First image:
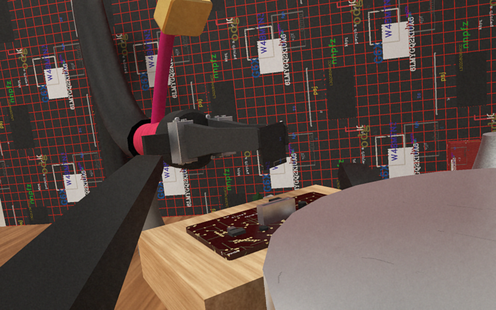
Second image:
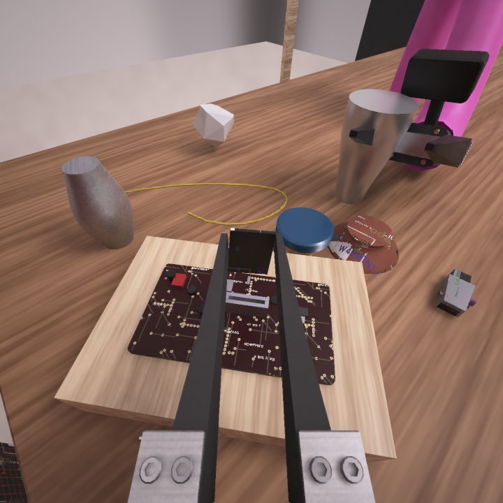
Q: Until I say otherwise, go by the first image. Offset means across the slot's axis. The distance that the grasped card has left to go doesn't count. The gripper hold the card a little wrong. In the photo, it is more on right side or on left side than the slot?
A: Right side

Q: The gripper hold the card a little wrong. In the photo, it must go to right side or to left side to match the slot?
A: Left side

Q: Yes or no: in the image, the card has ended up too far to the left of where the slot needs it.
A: No

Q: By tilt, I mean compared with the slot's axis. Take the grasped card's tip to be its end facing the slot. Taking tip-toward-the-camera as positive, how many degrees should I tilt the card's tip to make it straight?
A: 7 degrees

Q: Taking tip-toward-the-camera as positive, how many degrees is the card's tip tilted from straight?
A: -7 degrees

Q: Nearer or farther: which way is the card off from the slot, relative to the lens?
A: Nearer

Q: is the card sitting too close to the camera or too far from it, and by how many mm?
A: too close to the camera, 2.0 mm
